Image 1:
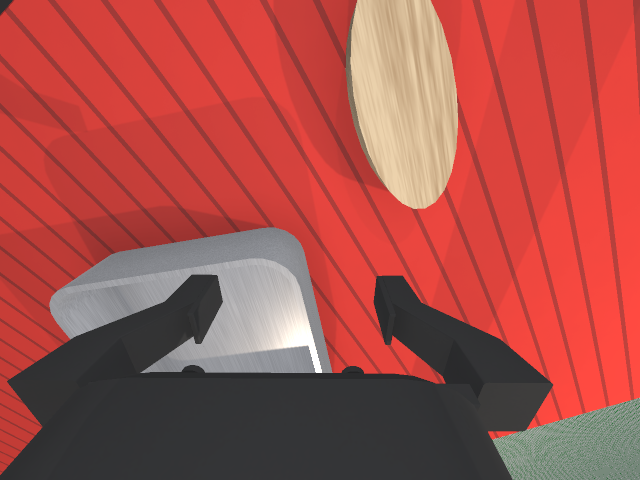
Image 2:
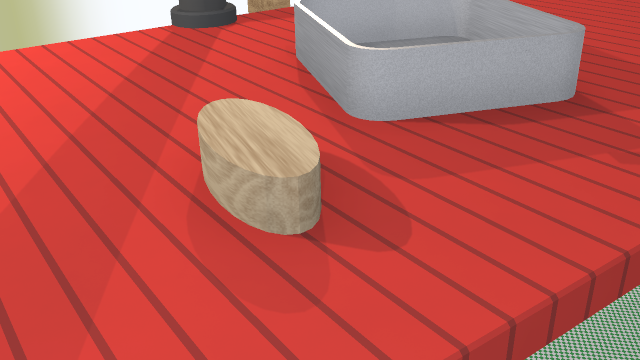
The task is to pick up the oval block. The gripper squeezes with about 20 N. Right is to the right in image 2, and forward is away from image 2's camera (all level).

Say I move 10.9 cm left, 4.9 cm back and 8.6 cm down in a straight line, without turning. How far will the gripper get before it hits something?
All the way
